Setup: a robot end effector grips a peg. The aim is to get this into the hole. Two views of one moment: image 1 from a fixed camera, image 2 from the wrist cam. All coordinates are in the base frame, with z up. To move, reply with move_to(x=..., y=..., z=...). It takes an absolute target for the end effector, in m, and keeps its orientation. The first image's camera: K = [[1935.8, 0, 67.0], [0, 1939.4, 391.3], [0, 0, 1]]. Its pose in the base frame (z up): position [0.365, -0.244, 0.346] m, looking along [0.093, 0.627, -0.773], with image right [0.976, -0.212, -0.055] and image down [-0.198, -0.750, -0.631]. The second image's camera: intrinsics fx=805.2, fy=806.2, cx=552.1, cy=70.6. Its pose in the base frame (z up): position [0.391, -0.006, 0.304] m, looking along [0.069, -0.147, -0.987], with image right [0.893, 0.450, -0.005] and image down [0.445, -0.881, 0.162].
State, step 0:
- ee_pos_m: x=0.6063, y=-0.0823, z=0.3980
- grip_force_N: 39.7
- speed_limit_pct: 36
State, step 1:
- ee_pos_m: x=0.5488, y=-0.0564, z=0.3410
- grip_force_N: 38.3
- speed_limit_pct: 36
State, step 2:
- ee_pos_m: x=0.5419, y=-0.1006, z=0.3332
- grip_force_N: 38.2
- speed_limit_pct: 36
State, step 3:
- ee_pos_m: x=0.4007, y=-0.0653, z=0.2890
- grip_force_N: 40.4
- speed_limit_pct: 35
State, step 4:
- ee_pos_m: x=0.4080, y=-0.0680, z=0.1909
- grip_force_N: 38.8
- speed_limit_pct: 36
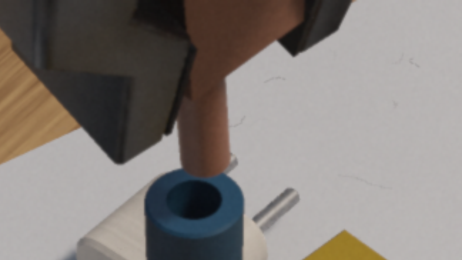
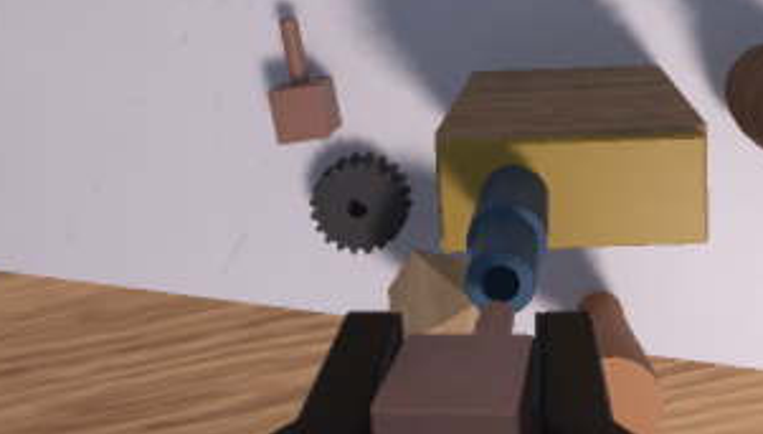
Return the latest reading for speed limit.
36%
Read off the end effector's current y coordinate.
-0.0680 m
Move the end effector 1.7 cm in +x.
move_to(x=0.4250, y=-0.0680, z=0.1909)
